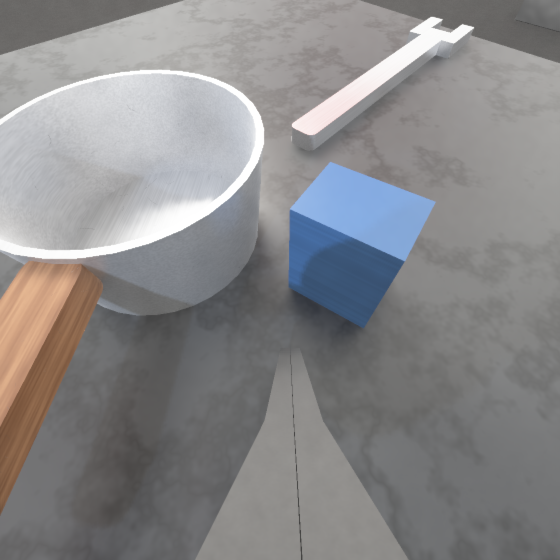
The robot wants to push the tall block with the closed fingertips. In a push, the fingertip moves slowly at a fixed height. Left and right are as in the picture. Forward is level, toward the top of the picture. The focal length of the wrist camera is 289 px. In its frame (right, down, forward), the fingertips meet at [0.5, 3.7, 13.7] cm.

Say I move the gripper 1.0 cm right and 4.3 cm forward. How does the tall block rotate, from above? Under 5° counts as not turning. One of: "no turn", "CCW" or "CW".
CW

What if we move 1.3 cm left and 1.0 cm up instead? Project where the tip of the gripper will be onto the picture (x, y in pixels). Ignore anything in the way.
[261, 350]

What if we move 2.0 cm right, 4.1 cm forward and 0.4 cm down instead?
[324, 287]
